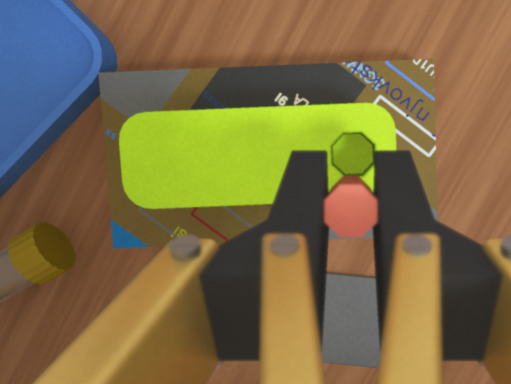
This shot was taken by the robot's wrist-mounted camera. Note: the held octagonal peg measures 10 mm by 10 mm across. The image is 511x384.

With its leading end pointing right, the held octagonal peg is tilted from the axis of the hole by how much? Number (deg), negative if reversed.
0
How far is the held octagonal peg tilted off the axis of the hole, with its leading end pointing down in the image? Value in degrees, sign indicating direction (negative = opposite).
+1
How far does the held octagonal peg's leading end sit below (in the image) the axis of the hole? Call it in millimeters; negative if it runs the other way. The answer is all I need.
+10
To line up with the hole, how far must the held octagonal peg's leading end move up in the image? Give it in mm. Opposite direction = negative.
+10
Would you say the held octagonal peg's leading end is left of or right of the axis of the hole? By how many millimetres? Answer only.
Left, 1 mm
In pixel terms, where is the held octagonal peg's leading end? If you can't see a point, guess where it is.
x=350, y=194
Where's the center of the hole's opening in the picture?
x=353, y=154
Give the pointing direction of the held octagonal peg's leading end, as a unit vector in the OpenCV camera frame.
[0.00, -0.08, 1.00]
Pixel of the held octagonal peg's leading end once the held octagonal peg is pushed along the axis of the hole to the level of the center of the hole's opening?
x=350, y=194
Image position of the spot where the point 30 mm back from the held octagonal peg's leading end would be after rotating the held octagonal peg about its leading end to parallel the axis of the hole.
x=351, y=208
